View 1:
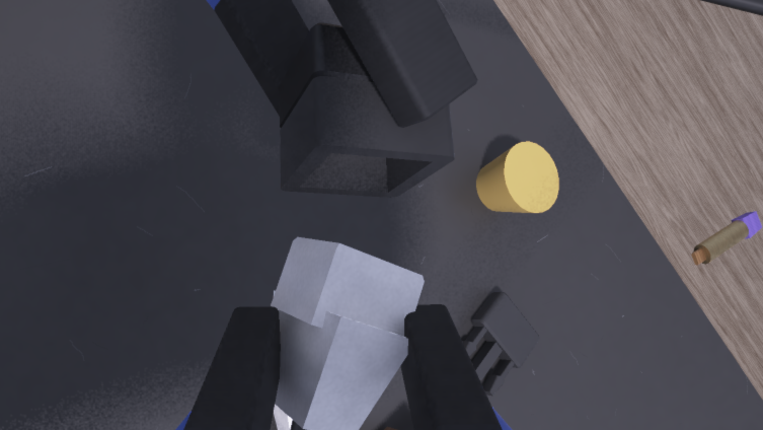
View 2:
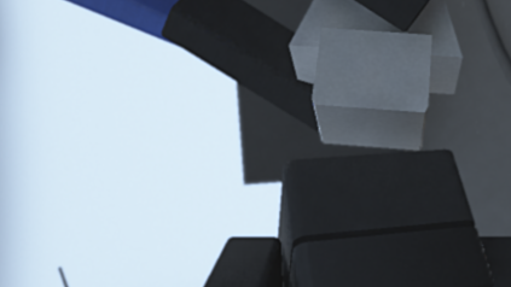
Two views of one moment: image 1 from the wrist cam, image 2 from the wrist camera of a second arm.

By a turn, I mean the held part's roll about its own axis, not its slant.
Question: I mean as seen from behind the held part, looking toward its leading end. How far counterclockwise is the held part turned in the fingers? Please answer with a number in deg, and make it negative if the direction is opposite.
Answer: -29
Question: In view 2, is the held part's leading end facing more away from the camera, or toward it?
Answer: Toward
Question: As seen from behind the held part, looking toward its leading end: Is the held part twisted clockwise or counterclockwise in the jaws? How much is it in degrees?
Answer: Clockwise, 29°
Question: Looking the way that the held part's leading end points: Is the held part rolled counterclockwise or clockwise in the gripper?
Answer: Clockwise
